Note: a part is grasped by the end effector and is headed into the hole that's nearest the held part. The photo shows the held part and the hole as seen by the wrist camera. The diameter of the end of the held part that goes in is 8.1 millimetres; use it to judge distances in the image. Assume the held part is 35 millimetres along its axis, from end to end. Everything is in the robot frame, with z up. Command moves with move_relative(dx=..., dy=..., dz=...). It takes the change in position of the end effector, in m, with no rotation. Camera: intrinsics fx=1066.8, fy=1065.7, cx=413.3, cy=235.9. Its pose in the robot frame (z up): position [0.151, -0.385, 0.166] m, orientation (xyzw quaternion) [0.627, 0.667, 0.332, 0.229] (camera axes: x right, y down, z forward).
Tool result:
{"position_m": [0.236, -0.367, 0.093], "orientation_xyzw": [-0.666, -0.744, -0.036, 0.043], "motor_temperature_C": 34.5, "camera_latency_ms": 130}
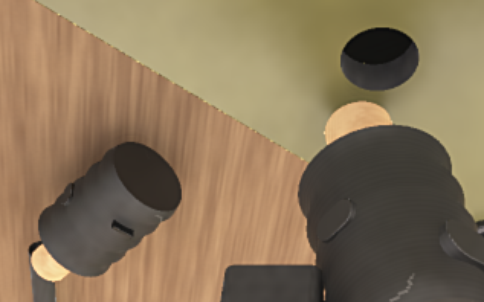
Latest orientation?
[-0.666, -0.744, -0.036, 0.043]
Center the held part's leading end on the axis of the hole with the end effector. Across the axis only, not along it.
move_relative(dx=-0.008, dy=0.002, dz=0.000)
